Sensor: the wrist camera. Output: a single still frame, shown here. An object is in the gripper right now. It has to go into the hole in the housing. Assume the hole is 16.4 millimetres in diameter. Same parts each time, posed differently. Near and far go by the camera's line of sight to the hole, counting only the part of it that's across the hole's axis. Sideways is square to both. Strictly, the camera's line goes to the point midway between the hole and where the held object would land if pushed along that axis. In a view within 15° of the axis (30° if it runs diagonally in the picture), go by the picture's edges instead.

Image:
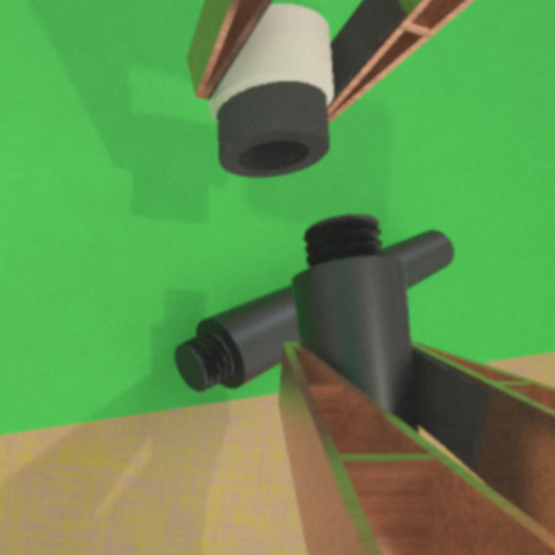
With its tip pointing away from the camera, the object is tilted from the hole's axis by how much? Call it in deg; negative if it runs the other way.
+2
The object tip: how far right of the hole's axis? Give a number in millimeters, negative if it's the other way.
+13.4
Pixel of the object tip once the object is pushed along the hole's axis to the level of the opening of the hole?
[333, 135]

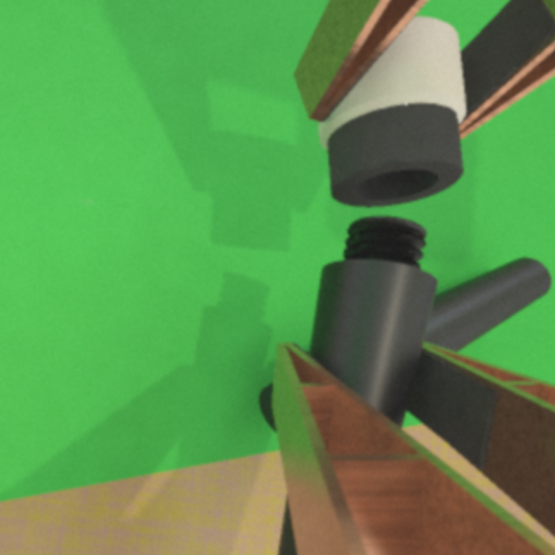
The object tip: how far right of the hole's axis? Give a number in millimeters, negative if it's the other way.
-2.1
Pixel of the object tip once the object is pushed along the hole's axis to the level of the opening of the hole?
[384, 188]

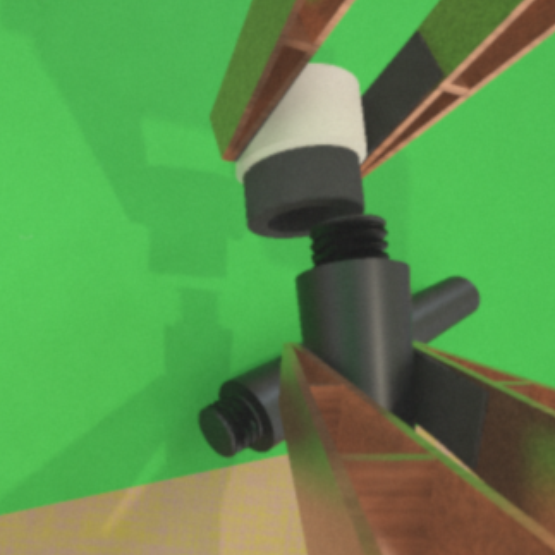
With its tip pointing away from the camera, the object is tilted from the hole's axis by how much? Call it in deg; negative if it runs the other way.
0
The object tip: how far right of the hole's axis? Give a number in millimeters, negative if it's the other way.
+8.6
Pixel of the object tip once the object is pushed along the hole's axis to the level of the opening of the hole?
[345, 207]

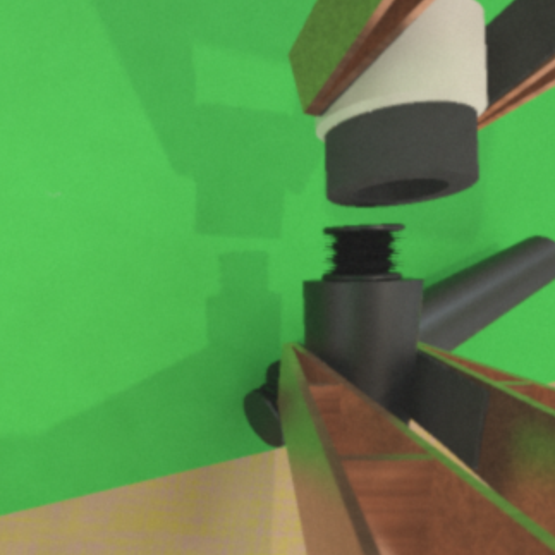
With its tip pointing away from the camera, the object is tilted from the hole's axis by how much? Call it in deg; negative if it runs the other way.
-9
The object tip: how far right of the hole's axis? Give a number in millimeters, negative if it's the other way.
-6.5
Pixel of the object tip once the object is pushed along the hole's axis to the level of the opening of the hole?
[362, 205]

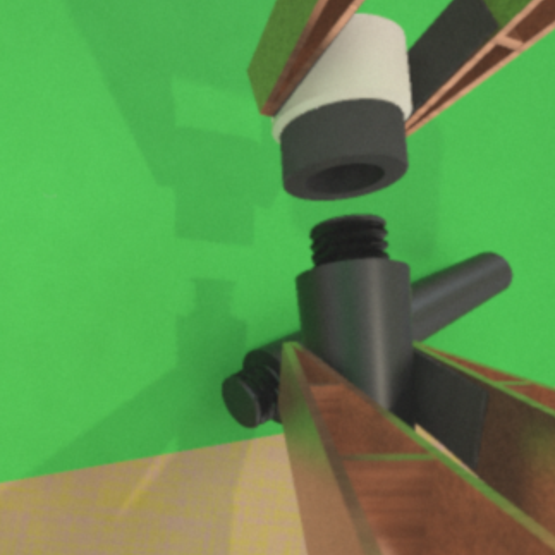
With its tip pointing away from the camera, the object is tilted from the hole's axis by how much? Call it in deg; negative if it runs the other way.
0
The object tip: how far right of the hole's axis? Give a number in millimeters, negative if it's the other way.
0.0
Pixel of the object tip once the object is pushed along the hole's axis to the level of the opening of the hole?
[343, 179]
